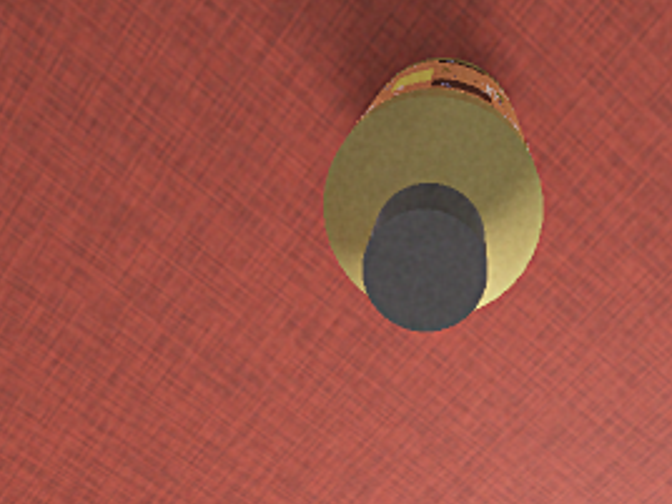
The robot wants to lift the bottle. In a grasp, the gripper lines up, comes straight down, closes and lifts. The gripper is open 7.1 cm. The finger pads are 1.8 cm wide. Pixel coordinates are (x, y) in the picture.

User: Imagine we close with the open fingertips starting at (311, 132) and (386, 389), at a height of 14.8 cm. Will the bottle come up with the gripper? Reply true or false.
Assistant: false
